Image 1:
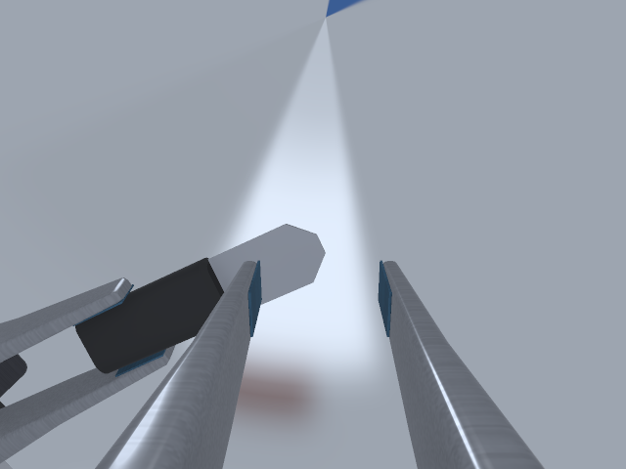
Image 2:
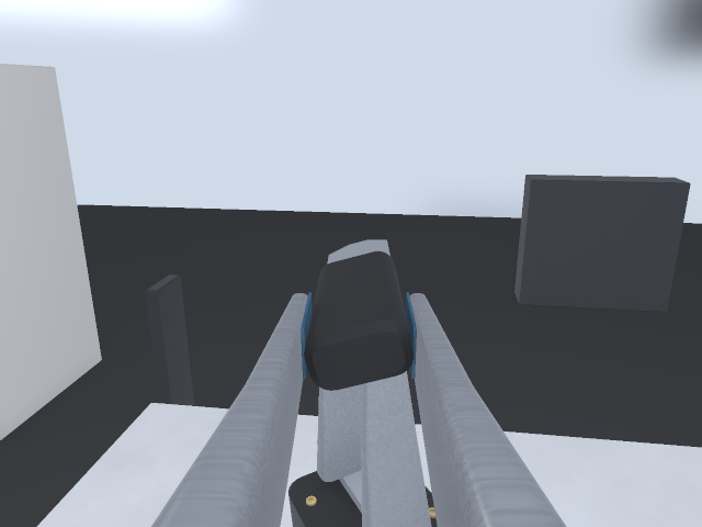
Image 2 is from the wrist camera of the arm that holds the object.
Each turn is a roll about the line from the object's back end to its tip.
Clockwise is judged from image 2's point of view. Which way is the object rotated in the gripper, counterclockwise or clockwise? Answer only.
counterclockwise
